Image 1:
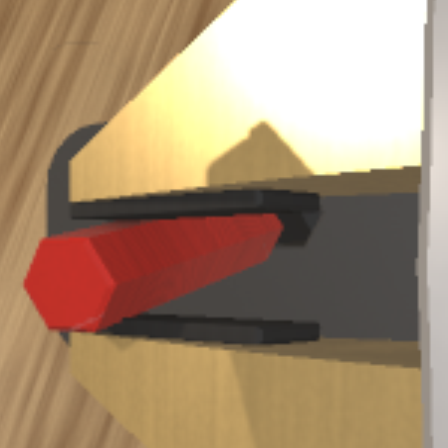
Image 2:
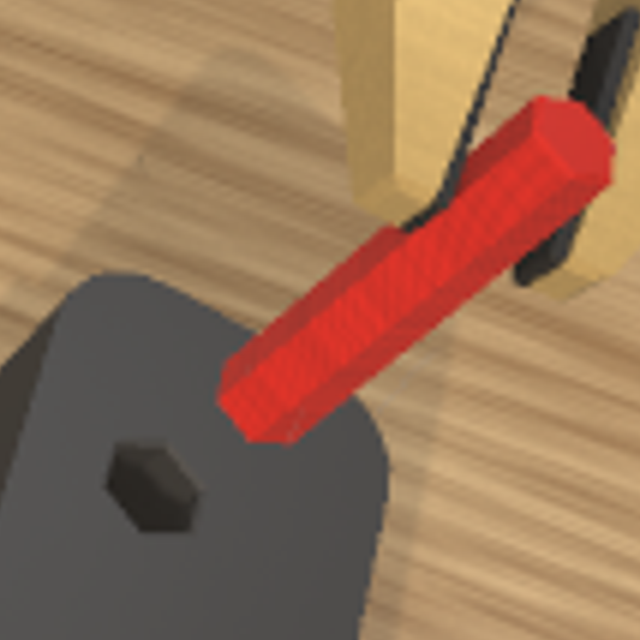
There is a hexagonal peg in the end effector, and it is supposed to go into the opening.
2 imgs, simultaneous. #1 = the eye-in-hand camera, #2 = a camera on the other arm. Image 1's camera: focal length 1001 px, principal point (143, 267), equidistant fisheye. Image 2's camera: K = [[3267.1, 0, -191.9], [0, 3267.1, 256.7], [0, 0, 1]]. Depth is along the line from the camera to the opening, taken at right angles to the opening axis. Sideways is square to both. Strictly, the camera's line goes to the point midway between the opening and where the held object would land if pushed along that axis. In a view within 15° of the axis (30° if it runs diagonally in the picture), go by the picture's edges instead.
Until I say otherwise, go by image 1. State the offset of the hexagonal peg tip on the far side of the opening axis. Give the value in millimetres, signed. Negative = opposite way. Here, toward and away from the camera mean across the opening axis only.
-1.1
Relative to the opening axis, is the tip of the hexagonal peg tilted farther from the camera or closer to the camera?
Farther
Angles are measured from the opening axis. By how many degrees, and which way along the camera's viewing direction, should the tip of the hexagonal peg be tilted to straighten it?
3° toward the camera
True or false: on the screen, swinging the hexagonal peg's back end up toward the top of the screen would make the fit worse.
False
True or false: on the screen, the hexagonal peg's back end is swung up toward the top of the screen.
False
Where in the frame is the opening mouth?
(285, 213)
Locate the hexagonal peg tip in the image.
(248, 227)
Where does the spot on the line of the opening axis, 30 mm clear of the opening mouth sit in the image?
(192, 218)
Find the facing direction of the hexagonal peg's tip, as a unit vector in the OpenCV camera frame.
[0.45, -0.15, 0.88]
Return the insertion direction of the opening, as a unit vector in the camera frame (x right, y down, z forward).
[0.50, -0.07, 0.86]
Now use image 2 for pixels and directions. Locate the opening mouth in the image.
(155, 487)
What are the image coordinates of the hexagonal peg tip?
(254, 406)
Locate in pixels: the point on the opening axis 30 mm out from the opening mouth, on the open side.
(315, 334)
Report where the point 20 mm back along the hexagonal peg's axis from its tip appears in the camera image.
(383, 298)
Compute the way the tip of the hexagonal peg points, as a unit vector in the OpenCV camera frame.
[-0.49, 0.52, 0.70]
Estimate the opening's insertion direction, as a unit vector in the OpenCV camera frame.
[-0.41, 0.52, 0.75]
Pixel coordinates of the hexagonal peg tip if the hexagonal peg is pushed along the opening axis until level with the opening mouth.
(171, 485)
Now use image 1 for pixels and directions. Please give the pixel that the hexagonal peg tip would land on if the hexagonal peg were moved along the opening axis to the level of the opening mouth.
(293, 223)
